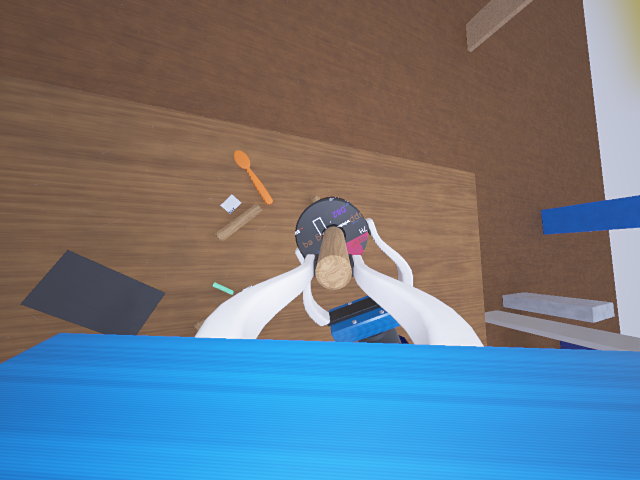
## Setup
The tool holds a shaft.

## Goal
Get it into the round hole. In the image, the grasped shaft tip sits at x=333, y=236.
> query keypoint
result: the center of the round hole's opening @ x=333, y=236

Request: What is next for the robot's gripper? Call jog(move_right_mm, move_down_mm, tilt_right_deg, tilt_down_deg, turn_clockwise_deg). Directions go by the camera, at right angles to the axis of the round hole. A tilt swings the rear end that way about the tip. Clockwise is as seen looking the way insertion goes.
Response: jog(0.0, 0.0, 0, 0, 0)
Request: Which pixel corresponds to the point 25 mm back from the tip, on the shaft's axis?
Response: x=333, y=242
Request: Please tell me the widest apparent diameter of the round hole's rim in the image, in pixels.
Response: 20
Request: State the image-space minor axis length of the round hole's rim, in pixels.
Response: 20
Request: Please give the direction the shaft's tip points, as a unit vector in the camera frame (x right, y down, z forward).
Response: [0.06, -0.22, 0.97]
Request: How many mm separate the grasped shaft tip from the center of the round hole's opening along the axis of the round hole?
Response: Can't tell exactly from nearly end-on: probably 0 to 9 mm. A side view would settle it.
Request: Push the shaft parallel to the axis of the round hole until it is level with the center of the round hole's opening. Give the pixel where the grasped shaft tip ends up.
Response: x=333, y=236
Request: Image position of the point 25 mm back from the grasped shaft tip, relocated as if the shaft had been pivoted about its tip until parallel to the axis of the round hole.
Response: x=333, y=242
